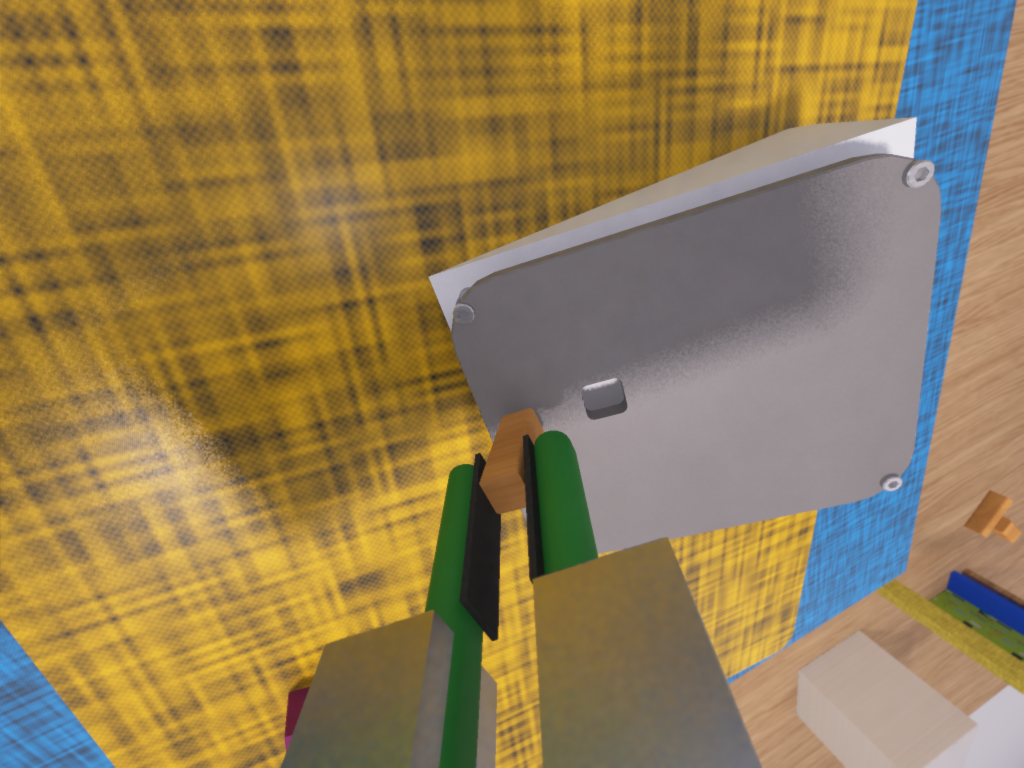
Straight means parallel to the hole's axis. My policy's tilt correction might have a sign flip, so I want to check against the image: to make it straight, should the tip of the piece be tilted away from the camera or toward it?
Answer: The tip should be tilted toward the camera.
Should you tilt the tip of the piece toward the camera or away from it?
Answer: toward
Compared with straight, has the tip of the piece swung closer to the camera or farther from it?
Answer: farther
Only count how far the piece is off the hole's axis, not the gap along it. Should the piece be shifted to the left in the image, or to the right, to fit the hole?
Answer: It should be shifted to the right.
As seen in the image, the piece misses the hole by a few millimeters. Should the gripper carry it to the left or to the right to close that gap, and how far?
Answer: To the right, 20.2 mm
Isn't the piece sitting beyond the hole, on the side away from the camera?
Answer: Yes
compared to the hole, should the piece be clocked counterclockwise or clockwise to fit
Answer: clockwise
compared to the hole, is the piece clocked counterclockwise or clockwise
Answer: counterclockwise
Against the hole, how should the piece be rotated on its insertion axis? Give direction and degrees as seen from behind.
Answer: Clockwise 7°
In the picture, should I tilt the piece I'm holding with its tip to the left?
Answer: Yes
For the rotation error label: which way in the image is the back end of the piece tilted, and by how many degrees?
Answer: Left, 7°
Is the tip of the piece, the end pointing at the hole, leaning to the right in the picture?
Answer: Yes
